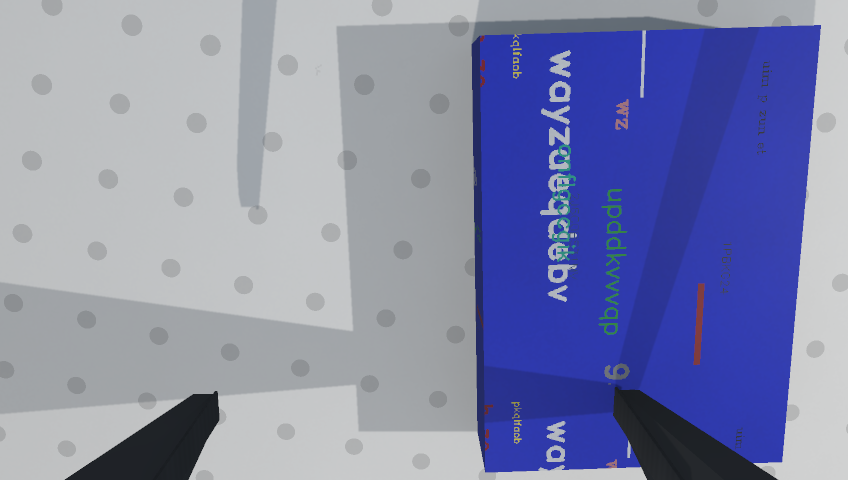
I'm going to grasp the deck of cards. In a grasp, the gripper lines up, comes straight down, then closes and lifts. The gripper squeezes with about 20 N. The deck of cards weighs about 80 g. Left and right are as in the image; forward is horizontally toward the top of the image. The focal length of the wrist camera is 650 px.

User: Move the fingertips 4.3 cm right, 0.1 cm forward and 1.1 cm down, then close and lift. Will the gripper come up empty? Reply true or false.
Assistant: false
